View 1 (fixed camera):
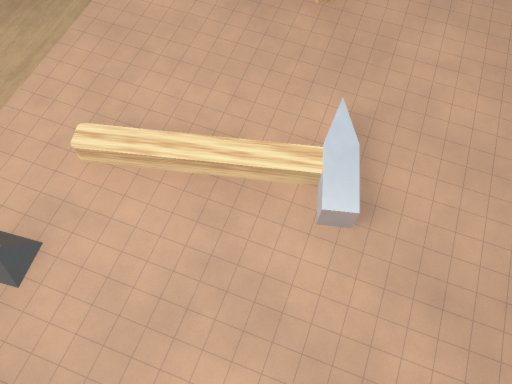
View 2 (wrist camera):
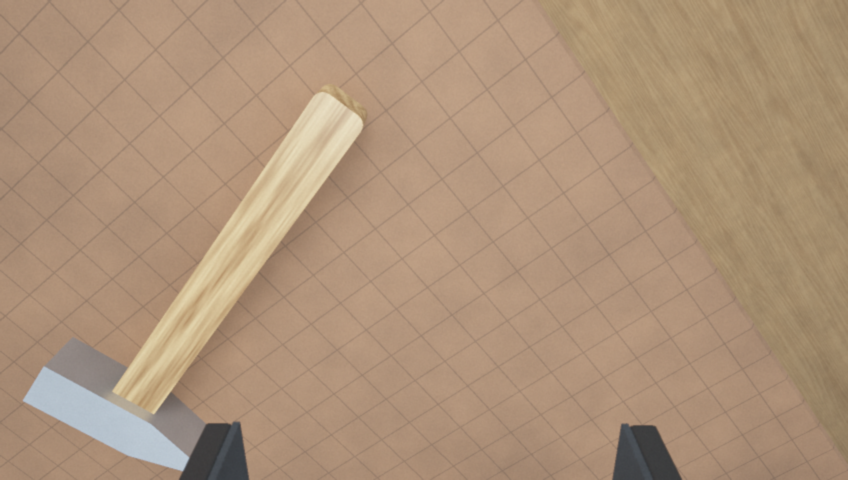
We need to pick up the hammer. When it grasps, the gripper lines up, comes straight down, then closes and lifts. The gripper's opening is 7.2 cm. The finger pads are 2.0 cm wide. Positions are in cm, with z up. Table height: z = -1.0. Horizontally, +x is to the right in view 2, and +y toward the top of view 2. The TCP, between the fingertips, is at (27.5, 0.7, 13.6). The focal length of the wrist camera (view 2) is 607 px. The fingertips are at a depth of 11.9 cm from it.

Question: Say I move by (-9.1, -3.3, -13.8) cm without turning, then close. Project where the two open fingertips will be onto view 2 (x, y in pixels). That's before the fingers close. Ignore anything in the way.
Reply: (132, 280) and (300, 281)

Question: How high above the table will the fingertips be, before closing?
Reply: 0.8 cm

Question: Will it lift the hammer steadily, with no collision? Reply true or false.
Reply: true

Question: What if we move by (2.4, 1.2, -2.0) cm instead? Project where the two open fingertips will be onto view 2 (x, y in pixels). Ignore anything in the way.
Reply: (376, 352) and (706, 354)
